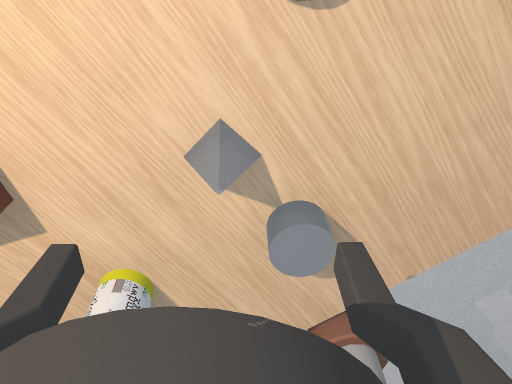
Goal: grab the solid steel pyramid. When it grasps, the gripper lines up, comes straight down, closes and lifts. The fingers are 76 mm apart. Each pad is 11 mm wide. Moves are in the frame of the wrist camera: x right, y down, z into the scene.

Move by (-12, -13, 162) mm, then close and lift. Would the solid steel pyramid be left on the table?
Yes.

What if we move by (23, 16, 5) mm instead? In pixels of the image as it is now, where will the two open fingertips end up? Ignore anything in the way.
(161, 306) and (404, 303)

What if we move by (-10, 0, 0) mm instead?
(48, 258) and (302, 256)
